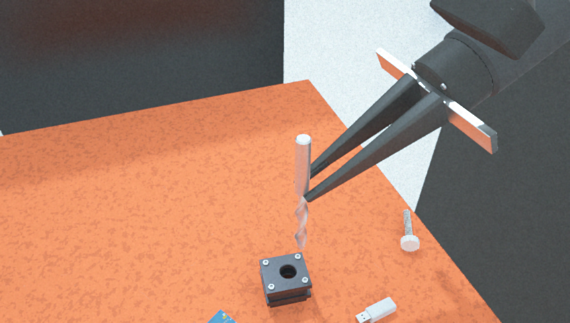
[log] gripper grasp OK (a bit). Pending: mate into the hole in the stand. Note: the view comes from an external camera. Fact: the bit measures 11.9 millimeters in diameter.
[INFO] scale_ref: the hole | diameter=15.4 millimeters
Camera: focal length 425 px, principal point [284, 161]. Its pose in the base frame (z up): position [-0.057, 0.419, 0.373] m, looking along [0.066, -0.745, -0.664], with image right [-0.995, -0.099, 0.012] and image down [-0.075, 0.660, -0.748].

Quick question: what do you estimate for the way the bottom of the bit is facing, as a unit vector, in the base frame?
[-0.02, 0.03, -1.00]
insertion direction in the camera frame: [-0.01, 0.75, 0.66]

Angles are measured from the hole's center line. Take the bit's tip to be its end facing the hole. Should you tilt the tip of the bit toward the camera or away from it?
away

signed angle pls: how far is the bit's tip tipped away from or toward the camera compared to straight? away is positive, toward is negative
-1.8°
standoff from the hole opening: 34.8 mm

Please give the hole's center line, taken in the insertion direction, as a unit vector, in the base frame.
[0.00, 0.00, -1.00]
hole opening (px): [288, 271]
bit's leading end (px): [300, 244]

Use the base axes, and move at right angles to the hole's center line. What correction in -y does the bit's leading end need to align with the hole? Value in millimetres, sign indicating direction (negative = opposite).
-5.2
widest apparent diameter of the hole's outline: 16 px
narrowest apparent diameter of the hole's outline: 14 px

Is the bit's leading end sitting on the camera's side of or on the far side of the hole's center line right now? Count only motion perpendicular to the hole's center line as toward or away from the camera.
far side

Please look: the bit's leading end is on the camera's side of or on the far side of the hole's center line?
far side
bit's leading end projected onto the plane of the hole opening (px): [298, 267]

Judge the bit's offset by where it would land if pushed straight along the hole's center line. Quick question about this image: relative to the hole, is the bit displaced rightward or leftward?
It's displaced rightward.

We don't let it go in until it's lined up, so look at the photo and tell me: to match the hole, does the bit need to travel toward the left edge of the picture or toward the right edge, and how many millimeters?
Toward the left edge, 10.0 mm
